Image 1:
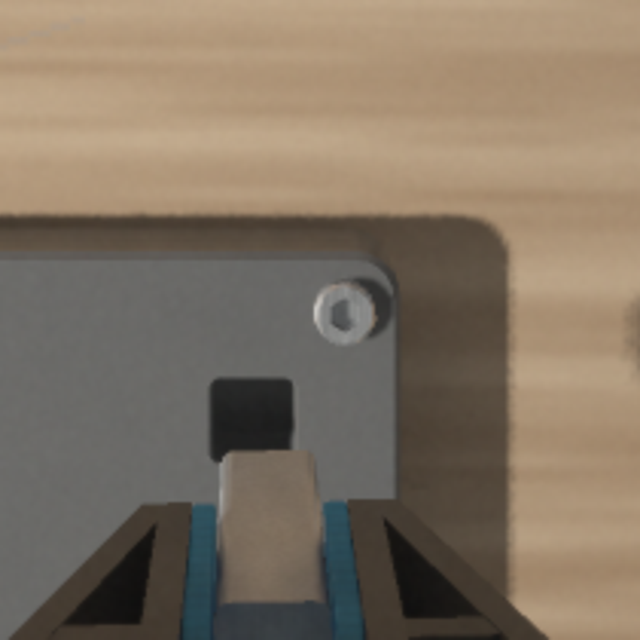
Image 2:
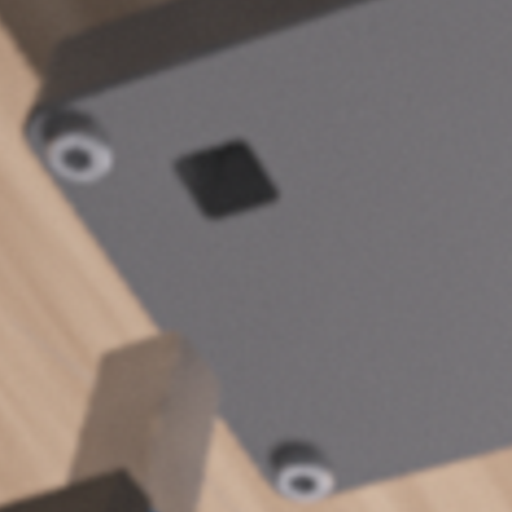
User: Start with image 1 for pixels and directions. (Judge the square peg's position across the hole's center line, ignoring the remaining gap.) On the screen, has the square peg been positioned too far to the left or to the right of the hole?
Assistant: It has been positioned too far to the right.
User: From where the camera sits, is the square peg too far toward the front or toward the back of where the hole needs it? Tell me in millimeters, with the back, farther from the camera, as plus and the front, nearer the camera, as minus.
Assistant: -1 mm
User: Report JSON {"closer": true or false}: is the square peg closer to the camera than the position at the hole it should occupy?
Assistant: {"closer": true}
